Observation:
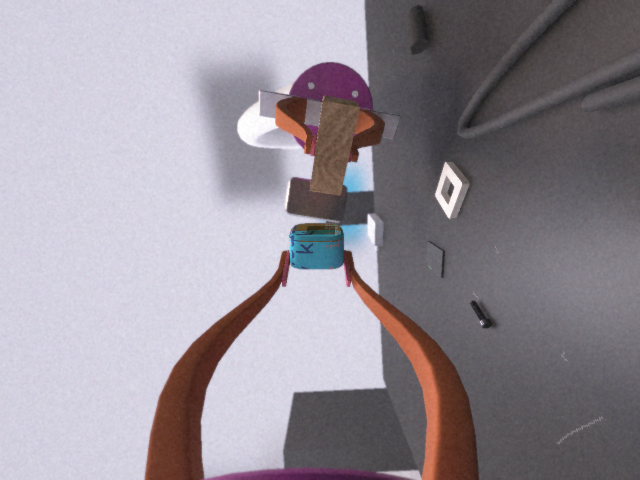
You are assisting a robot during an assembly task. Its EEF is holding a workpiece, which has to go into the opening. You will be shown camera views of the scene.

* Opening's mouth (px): (321, 229)
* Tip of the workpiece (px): (325, 187)
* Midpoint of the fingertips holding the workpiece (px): (331, 154)
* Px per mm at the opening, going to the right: 1.8

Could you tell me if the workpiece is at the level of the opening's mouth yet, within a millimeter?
No
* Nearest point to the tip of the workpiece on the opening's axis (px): (321, 185)
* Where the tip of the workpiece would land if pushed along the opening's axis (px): (324, 233)
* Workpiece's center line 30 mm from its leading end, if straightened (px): (325, 122)

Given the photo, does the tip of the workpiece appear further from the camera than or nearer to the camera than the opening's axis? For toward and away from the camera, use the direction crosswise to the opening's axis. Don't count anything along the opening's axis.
Nearer

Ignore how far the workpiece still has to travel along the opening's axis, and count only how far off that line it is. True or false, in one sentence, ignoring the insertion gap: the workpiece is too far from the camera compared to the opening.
False, it is not too far from the camera.

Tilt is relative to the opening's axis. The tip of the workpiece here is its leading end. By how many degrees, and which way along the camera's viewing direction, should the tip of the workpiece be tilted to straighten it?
15° toward the camera

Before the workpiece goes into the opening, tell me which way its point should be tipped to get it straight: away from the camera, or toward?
Toward
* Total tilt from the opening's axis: 17°
